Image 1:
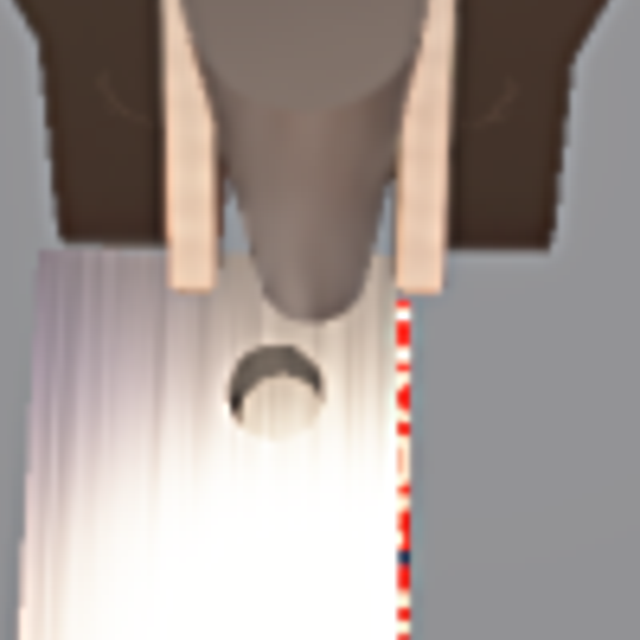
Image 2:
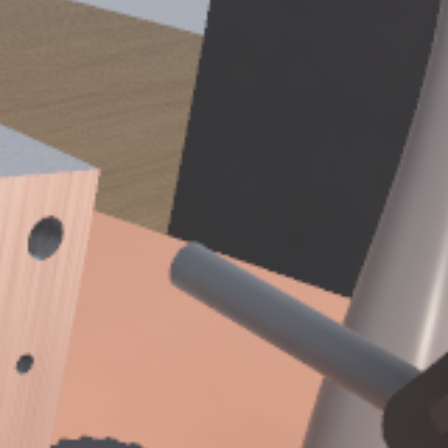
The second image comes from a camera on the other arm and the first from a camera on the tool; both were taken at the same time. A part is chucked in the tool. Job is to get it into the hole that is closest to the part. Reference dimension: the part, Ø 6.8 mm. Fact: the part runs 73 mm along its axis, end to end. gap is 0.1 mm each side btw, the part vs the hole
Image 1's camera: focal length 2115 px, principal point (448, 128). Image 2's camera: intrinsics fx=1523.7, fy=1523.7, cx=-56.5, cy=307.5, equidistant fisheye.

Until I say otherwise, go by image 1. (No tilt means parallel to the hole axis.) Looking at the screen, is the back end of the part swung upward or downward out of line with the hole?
downward
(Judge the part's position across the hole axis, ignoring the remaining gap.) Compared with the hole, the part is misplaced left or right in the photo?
Right
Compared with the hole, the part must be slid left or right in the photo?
Left
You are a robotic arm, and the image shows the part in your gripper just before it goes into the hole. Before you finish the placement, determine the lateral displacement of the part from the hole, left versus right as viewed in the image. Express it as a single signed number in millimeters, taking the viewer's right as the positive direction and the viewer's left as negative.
+2.8 mm
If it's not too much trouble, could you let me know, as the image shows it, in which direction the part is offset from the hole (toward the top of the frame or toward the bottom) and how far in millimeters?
Toward the top of the frame, 5.0 mm
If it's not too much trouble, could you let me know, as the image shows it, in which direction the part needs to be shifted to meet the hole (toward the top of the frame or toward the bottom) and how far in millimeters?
Toward the bottom of the frame, 5.0 mm
